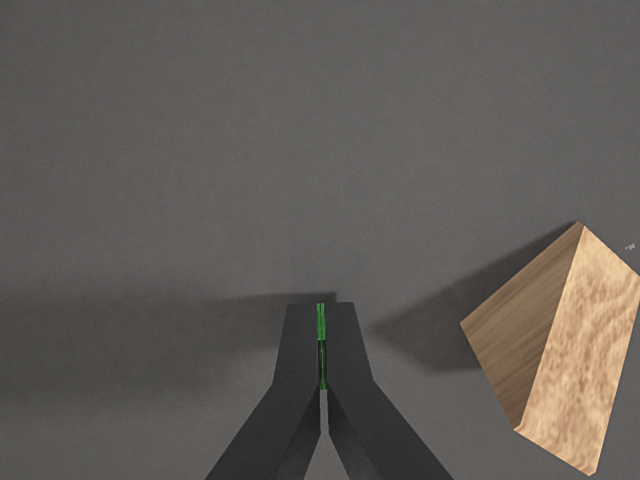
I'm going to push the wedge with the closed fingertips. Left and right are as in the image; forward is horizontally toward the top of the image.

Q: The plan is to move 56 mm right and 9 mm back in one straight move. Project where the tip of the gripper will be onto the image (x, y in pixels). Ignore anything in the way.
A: (498, 347)

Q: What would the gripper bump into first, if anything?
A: The wedge
